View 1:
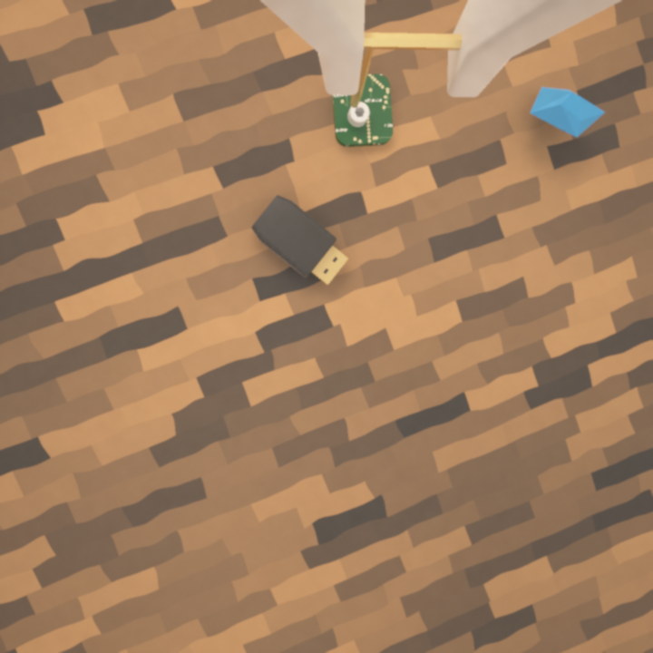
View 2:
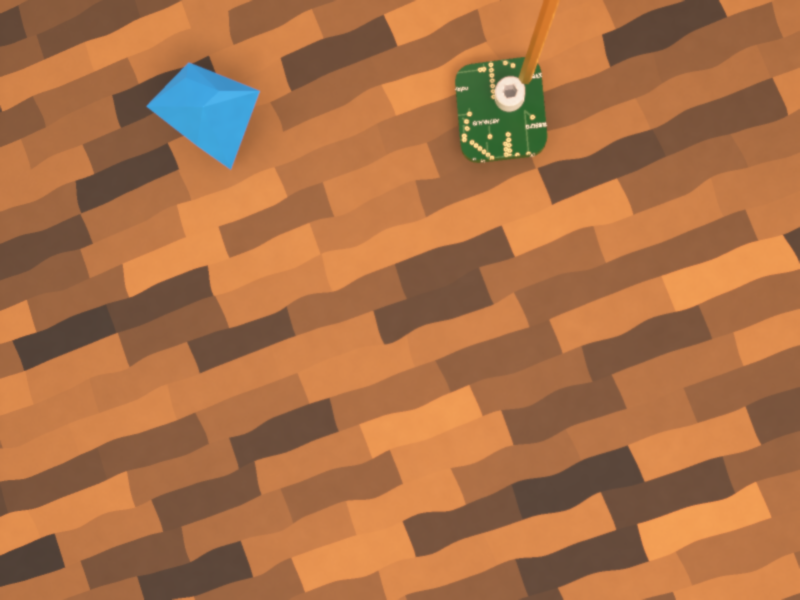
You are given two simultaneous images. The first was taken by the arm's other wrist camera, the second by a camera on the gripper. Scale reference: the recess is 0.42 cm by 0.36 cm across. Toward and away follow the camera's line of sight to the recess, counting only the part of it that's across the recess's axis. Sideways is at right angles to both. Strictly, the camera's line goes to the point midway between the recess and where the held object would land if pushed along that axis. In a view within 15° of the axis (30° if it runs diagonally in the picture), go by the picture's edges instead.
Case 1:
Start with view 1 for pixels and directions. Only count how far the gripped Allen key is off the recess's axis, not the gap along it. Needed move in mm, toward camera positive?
-1.6 mm
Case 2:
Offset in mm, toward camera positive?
1.6 mm
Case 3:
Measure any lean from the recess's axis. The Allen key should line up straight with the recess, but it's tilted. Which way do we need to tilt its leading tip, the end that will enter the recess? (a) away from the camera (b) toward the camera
b
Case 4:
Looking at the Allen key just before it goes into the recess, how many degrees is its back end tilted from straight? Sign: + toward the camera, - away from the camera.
+11.5°
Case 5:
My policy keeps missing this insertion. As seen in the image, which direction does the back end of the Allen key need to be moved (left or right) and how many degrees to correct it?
Right, 2.4 degrees
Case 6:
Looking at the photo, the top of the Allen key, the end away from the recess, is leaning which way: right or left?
left
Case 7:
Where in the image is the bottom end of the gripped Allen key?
(354, 103)
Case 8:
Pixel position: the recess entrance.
(359, 111)
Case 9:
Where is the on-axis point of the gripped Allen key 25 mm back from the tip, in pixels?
(358, 85)
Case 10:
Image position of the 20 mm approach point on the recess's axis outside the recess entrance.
(370, 90)
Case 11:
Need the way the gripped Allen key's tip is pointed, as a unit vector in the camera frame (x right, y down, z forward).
[0.01, -0.24, 0.97]
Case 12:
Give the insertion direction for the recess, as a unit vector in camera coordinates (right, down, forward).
[-0.11, -0.08, 0.99]
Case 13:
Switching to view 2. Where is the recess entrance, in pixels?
(510, 90)
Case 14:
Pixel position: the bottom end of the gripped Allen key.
(524, 79)
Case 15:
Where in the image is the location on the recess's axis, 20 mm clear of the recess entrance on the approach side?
(512, 62)
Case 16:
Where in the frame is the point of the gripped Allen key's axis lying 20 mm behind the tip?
(540, 34)
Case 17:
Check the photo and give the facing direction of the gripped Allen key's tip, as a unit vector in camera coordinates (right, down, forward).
[0.00, 0.20, 0.98]
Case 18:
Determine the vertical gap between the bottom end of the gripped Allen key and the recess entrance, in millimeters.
7.9
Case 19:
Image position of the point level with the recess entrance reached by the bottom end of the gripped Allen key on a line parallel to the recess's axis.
(523, 89)
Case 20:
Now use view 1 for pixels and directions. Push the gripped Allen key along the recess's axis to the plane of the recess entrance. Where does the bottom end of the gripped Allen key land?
(351, 111)
